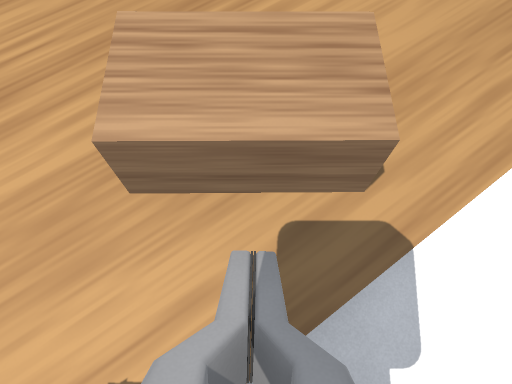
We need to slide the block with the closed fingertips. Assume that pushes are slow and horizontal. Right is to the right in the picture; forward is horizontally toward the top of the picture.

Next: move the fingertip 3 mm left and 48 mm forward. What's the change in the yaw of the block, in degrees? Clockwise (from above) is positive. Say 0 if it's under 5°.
0

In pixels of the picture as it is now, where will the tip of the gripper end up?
(243, 141)
